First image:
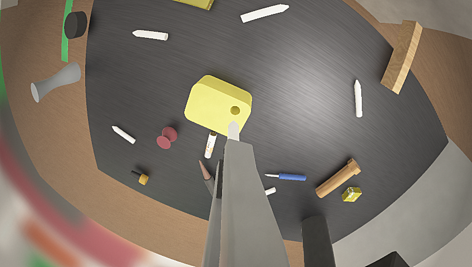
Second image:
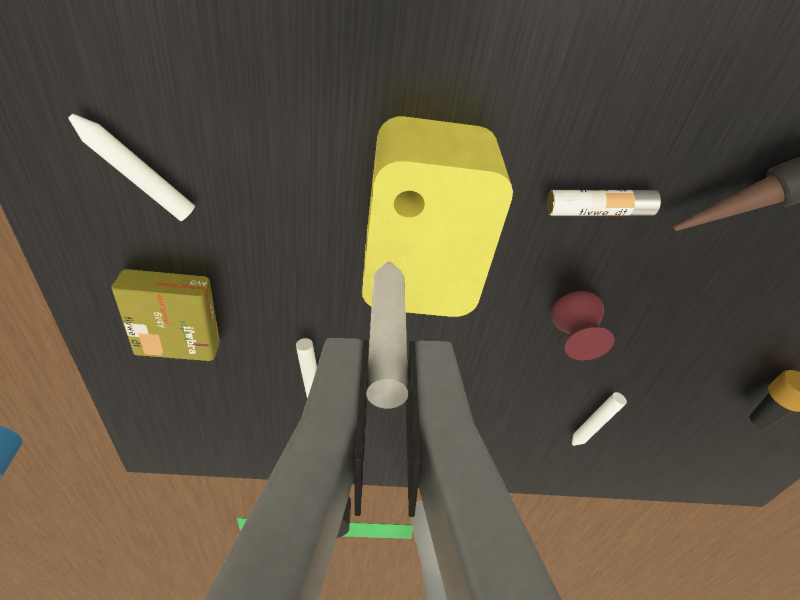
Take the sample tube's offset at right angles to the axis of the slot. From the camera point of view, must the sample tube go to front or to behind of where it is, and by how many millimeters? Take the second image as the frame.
To behind, 1.0 mm

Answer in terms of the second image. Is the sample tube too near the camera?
Yes

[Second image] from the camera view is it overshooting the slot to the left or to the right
to the left

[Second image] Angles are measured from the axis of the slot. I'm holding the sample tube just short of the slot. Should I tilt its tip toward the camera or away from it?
Toward the camera.

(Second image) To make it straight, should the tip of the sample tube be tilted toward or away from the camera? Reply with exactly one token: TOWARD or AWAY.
TOWARD

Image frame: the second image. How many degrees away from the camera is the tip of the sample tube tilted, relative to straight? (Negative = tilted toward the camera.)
7°
